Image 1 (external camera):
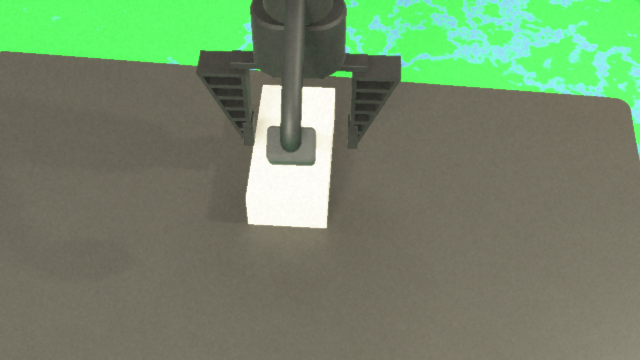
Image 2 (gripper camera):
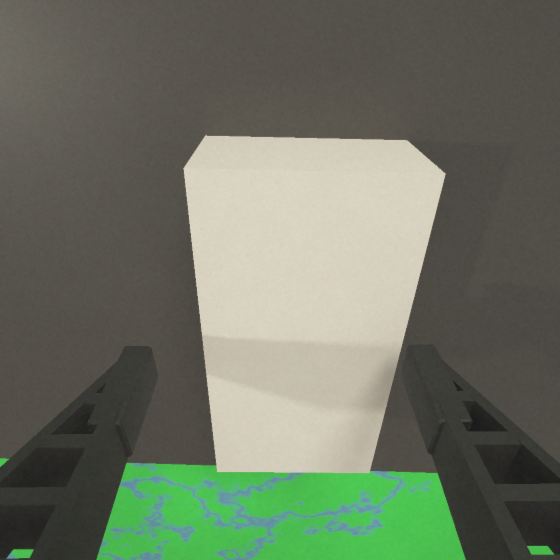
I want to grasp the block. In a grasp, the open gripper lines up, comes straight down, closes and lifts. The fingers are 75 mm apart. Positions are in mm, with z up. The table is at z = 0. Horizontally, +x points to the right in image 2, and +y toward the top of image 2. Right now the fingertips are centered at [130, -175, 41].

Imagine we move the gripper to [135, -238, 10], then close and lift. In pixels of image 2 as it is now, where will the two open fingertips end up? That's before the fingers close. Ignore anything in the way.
[207, 413] and [372, 412]

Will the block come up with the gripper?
Yes.

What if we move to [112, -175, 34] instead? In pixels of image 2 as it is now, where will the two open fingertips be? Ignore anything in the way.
[105, 346] and [341, 345]

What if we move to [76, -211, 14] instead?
[56, 380] and [239, 378]
